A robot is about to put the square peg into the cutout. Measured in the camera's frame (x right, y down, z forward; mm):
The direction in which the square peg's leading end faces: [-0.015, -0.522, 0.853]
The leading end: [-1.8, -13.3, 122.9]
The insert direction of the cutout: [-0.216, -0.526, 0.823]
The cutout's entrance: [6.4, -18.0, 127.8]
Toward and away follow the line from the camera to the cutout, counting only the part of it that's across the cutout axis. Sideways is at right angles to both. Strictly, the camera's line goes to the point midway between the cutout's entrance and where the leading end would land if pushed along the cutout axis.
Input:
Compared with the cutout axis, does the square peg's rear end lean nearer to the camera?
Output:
Yes
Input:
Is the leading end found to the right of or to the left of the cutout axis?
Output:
Left
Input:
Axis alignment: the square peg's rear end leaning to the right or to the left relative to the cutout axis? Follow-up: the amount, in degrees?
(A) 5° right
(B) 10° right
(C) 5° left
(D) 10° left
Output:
D
